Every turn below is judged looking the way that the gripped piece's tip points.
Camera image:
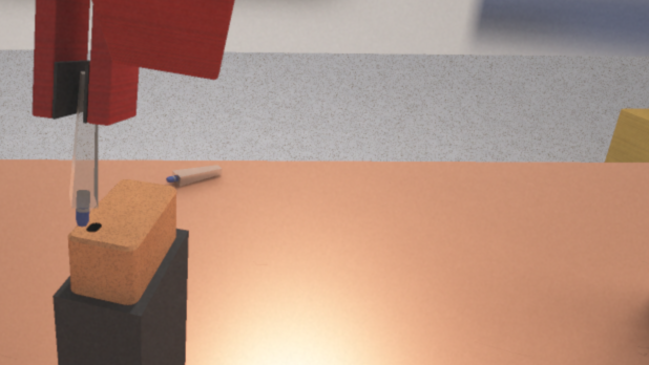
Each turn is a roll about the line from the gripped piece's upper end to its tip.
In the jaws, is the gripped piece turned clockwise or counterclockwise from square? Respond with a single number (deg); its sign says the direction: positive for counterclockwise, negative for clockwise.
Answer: 31.3
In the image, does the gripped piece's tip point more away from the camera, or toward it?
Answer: away
